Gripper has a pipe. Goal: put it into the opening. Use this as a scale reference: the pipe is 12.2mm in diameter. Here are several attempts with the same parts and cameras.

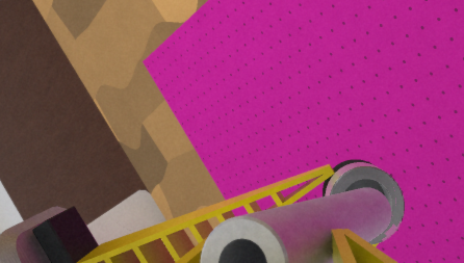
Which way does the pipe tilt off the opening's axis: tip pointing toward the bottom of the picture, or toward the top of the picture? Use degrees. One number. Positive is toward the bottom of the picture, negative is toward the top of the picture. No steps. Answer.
4
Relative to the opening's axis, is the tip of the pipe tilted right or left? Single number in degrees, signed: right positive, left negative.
19
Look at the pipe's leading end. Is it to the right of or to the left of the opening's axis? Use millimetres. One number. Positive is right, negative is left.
-2.2
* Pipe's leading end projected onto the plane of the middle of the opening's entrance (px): [359, 202]
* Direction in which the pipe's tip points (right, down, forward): [0.32, 0.22, 0.92]
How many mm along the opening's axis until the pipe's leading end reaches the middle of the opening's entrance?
Hard to tell from nearly end-on: about 7 to 26 mm. A look from the side would settle it.

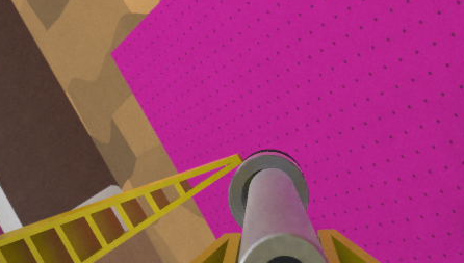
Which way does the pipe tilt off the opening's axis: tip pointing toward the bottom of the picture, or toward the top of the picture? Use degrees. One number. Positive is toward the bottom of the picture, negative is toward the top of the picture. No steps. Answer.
0
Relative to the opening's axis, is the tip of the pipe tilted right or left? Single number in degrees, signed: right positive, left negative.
-1
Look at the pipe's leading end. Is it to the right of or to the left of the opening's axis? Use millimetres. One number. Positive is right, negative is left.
0.8
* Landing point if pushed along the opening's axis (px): [271, 191]
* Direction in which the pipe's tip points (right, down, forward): [-0.03, 0.16, 0.99]
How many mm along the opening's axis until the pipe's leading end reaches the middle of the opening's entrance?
Hard to tell from nearly end-on: about 0 to 11 mm. A look from the side would settle it.

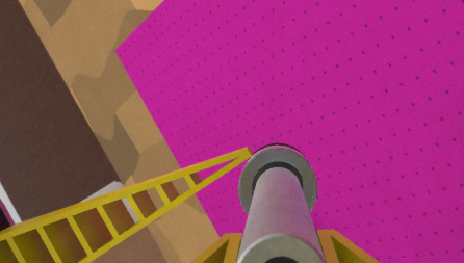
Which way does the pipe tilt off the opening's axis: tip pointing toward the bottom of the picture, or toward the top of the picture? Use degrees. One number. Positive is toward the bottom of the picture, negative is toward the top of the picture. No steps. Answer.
0
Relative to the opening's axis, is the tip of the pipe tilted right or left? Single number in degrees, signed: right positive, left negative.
0
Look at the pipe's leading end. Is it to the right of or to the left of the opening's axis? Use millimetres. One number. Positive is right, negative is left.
0.0
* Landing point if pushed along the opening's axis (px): [278, 188]
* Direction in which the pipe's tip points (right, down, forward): [0.00, 0.15, 0.99]
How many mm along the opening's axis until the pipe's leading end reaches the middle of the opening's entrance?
Hard to tell from nearly end-on: about 0 to 13 mm. A look from the side would settle it.

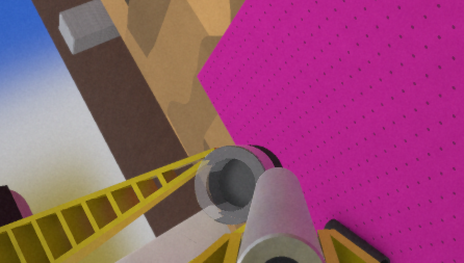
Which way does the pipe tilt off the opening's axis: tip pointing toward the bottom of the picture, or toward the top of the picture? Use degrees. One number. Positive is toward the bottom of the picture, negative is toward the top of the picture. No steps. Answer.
-3
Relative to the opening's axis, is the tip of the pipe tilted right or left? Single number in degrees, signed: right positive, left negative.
-12
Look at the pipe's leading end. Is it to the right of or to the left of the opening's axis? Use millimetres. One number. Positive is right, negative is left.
15.2
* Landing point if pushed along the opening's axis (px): [283, 188]
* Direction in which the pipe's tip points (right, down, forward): [0.00, 0.15, 0.99]
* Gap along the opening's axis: 7.4 mm

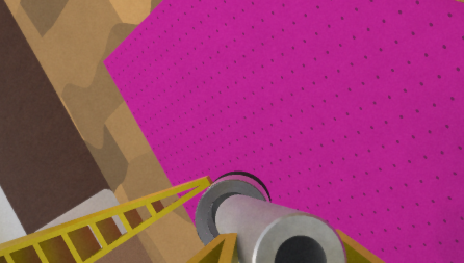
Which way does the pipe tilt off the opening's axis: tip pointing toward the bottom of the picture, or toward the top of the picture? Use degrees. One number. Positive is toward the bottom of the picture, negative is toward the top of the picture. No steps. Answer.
6
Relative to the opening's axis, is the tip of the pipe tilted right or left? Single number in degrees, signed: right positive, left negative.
-8
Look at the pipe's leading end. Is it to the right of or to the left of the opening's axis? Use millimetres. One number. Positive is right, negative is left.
2.6
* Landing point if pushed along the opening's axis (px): [241, 209]
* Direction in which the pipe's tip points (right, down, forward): [-0.15, 0.26, 0.96]
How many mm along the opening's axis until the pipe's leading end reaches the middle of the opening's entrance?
Hard to tell from nearly end-on: about 5 to 25 mm. A look from the side would settle it.

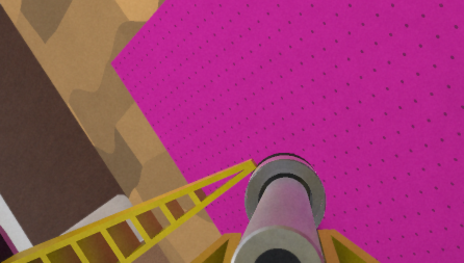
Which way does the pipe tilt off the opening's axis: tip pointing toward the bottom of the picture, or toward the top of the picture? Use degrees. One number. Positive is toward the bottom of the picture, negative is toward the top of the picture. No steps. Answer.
2
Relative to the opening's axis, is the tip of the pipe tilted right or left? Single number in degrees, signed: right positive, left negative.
2
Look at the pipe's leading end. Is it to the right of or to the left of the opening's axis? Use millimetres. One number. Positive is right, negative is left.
0.0
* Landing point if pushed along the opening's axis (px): [285, 200]
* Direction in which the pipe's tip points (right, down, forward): [0.03, 0.19, 0.98]
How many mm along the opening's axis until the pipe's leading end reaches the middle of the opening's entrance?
Hard to tell from nearly end-on: about 0 to 10 mm. A look from the side would settle it.

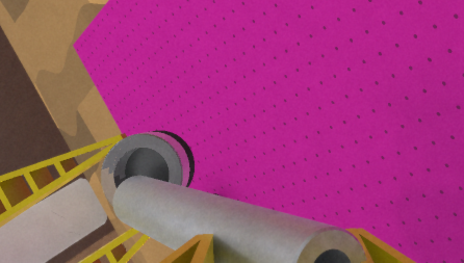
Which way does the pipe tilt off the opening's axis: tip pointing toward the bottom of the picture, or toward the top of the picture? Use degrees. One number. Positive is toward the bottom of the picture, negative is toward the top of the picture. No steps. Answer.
1
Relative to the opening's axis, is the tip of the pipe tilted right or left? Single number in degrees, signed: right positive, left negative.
-29
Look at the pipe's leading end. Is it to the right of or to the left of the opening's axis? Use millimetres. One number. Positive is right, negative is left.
0.3
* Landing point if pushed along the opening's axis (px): [142, 196]
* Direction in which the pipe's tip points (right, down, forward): [-0.48, 0.15, 0.86]
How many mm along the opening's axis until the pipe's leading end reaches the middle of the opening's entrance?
Hard to tell from nearly end-on: about 0 to 15 mm. A look from the side would settle it.
